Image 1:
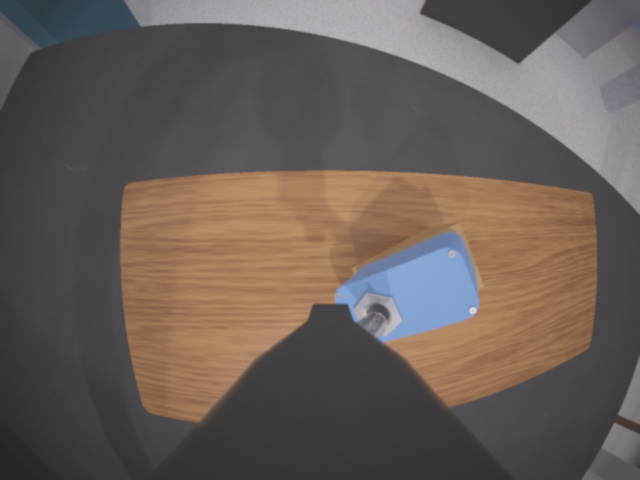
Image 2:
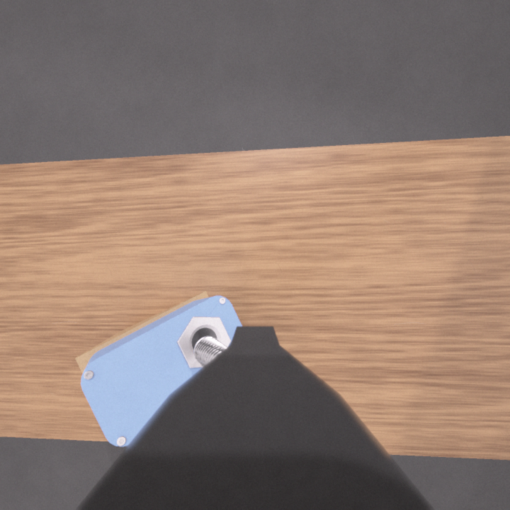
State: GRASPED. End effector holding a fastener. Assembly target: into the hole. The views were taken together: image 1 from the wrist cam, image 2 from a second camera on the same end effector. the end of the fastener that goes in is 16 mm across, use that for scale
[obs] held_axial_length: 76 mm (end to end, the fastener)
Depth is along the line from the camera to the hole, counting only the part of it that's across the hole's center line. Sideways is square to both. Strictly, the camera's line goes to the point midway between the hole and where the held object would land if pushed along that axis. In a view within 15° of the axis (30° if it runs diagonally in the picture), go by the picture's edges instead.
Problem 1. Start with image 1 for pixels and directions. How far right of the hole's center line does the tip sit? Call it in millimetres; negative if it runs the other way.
+2.3
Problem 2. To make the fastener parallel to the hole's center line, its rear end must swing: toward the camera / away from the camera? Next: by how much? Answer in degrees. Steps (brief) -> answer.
Tip at (375, 323)
10 mm back along its center line: (370, 328)
If it were straight, that would be at (370, 331)
The difference has a component of 2.1 px toward the camera
At about 1.33 px/mm, that's 2.1 / 1.33 = 1.6 mm
Its rear end leans asin(1.6 / 10) = 9° that way, so its tip points away from the camera
Answer: Away, 9°
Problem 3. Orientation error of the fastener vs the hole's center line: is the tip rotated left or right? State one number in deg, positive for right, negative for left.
+7
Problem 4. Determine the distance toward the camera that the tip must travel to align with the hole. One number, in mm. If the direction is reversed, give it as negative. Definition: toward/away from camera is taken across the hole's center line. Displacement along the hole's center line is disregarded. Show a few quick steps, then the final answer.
Image 1: tip at (375, 323), hole at (376, 315)
Image 2: tip at (206, 349), hole at (205, 341)
Let g be the gap along the axis, d the offset away from image 1's camera, and s the offset to the right in image 1
s ≈ 2.3 mm
In image 1 it looks 4.3 mm out along the axis: 0.56 g + 0.83 d - 0.01 s = 4.3
In image 2 it looks 4.0 mm across the axis (down is positive): -0.98 d - 0.19 s = 4.0
Solving: g = 14.4 mm, d = -4.5 mm
Answer: -4.5
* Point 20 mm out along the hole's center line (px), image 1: (366, 330)
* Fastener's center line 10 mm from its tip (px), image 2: (212, 354)
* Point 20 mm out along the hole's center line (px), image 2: (216, 343)
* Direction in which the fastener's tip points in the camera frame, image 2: [-0.49, 0.00, 0.87]
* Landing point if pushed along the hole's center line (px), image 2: (199, 346)
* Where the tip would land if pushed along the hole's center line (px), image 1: (382, 312)
